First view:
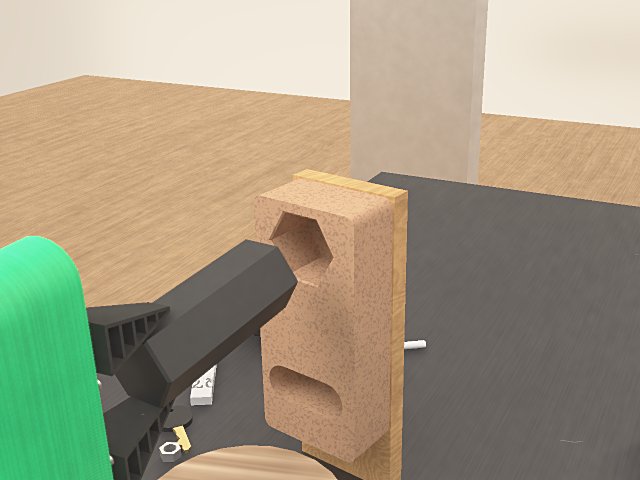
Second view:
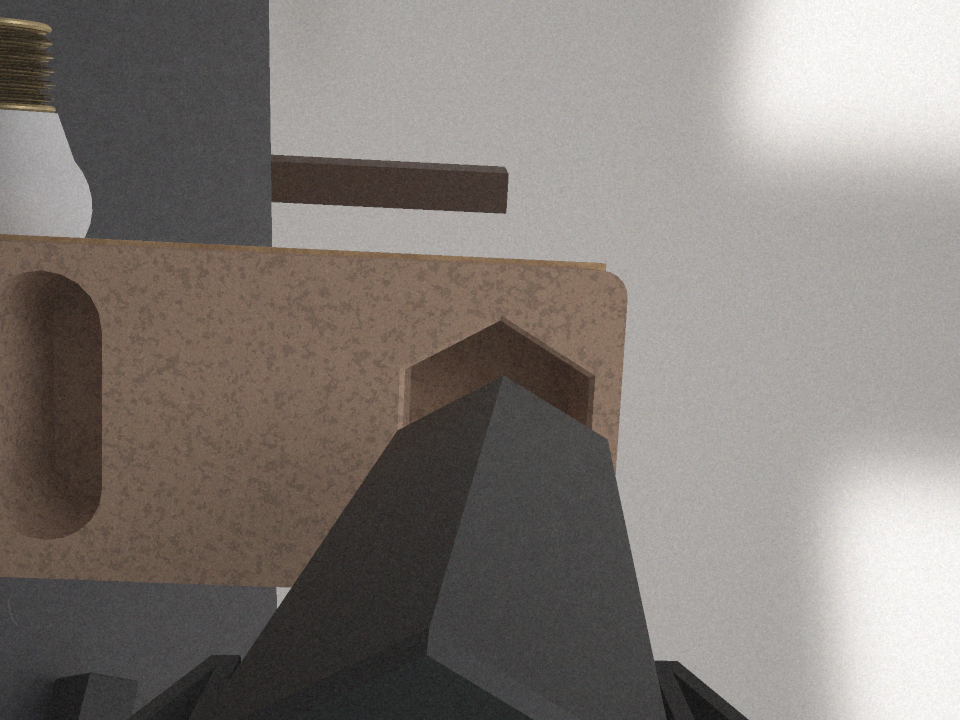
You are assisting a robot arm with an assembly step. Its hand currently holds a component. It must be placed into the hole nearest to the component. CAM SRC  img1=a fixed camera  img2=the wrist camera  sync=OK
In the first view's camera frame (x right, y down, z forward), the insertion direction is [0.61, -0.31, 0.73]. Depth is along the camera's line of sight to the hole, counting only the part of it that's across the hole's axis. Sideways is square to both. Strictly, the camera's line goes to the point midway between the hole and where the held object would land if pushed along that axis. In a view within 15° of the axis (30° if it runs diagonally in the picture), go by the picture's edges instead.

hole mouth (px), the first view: (300, 249)
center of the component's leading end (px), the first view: (267, 272)
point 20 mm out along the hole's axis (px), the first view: (276, 261)
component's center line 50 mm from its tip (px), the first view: (202, 320)
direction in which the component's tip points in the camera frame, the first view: [0.55, -0.42, 0.72]
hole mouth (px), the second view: (495, 427)
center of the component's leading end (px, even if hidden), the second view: (500, 490)
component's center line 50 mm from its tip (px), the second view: (475, 623)
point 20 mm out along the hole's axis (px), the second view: (499, 447)
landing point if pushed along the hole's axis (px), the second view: (492, 449)
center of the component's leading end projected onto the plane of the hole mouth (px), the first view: (307, 251)
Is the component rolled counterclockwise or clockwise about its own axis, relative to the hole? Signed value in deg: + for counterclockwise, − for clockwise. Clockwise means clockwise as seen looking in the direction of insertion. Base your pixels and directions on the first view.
1.3
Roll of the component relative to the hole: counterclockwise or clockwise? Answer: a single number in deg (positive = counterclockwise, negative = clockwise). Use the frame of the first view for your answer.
1.3
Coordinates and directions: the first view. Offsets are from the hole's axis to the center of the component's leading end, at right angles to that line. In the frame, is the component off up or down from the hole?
down
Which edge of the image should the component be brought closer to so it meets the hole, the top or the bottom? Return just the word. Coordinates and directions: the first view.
top
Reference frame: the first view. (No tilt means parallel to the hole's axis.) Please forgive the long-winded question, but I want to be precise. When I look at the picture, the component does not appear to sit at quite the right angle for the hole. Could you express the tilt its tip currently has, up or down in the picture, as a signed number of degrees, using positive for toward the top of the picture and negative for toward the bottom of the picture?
+6.9°
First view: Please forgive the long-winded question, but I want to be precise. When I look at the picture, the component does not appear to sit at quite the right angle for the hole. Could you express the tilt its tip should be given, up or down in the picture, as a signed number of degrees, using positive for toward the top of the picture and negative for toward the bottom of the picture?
-6.9°
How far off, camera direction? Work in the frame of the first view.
3.8 mm too close to the camera.
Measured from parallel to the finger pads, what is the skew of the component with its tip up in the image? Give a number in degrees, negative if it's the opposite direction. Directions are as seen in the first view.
6.0
